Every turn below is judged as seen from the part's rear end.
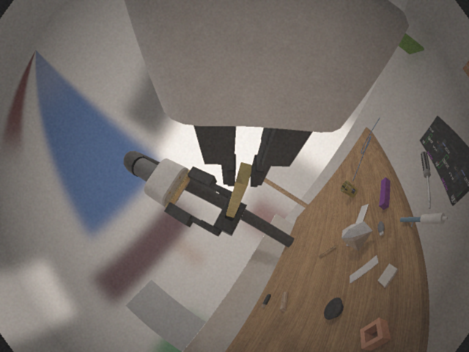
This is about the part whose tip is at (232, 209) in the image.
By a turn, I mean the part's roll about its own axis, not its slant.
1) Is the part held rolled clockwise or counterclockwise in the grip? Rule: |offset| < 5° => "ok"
clockwise
